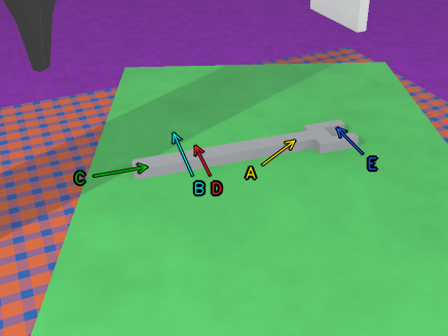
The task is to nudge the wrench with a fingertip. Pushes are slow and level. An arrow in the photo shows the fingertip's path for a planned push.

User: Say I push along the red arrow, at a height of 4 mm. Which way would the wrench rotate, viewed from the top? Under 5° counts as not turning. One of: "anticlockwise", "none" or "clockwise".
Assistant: clockwise

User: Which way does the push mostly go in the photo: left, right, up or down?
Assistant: up

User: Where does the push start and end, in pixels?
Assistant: From (210, 175) to (195, 146)
